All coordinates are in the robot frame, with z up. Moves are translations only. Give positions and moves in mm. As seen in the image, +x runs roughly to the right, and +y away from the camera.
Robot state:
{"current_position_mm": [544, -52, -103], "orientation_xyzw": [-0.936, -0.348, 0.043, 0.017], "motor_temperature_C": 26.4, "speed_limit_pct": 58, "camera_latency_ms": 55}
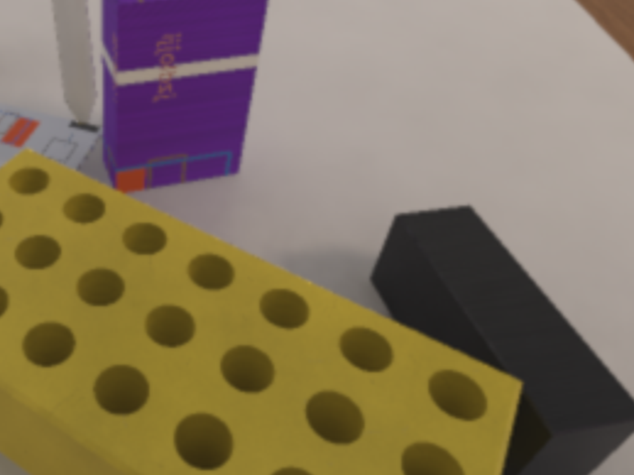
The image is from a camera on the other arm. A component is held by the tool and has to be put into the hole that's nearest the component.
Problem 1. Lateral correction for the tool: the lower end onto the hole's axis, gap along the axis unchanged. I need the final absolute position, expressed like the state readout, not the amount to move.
[544, -57, -103]
